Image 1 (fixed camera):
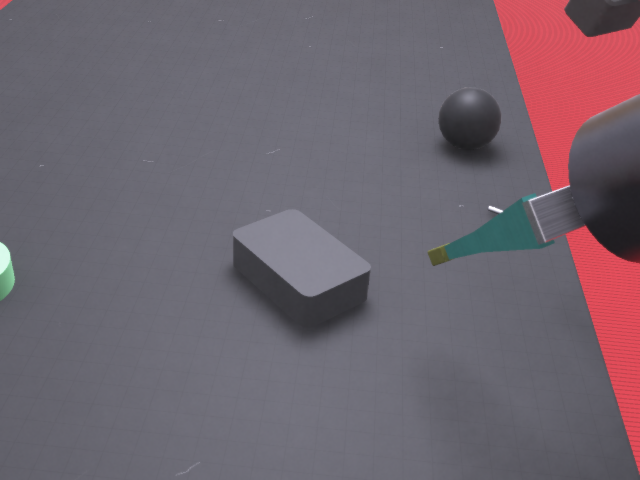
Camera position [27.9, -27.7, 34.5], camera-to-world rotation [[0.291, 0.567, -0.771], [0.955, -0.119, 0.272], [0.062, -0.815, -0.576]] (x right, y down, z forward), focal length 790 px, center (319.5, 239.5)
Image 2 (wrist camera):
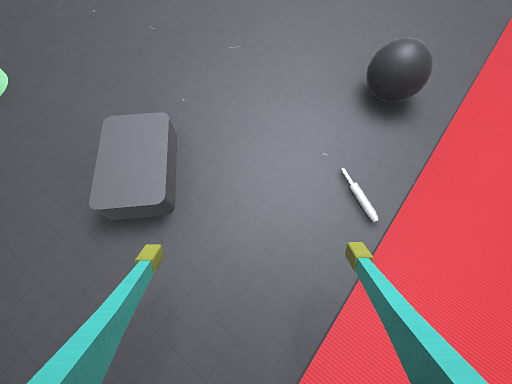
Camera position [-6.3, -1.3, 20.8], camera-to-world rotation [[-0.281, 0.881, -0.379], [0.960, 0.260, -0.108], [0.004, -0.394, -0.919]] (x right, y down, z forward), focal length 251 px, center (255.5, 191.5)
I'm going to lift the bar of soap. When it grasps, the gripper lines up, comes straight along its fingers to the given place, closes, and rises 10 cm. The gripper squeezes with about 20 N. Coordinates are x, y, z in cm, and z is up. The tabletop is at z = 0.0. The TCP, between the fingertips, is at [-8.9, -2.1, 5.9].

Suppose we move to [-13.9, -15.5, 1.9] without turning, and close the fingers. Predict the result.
It's held firmly, and lifts cleanly.
